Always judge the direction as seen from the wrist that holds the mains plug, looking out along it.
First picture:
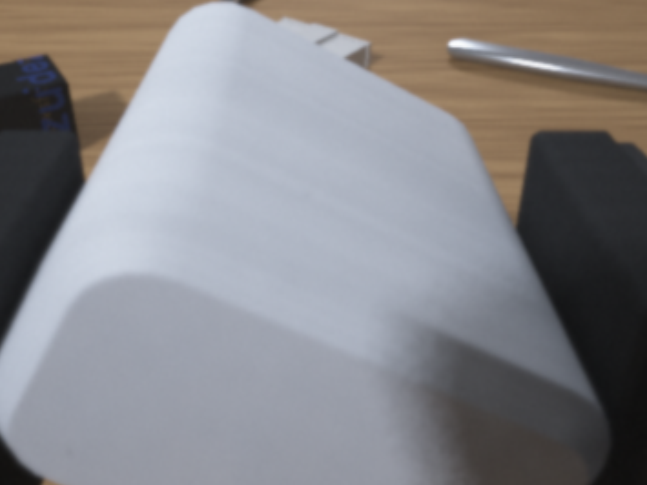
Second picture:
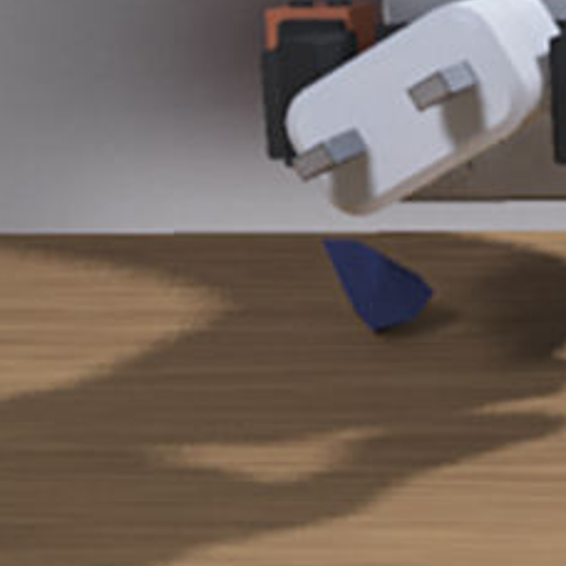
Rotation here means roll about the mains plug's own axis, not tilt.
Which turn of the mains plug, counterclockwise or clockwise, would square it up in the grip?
counterclockwise
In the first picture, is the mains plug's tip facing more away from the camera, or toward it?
away
